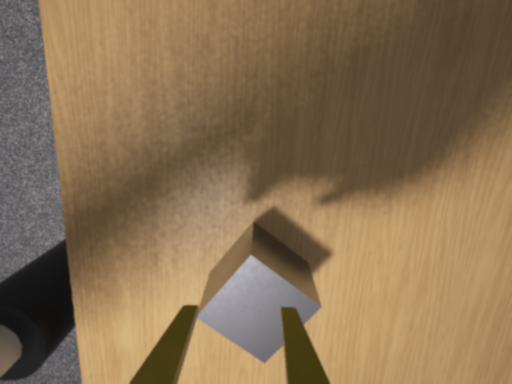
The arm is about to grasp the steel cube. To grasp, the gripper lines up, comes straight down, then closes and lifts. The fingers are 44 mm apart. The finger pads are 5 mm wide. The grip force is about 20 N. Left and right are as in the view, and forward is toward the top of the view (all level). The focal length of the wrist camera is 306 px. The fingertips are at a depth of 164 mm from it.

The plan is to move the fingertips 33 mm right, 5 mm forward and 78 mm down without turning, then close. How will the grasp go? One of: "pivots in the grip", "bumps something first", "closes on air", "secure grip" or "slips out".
bumps something first

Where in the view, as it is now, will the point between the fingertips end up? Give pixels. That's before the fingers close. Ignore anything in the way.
(289, 240)

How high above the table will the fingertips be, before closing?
34 mm

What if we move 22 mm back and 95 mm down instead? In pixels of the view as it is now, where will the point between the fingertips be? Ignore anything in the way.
(247, 261)

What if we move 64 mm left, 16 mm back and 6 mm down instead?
(128, 326)
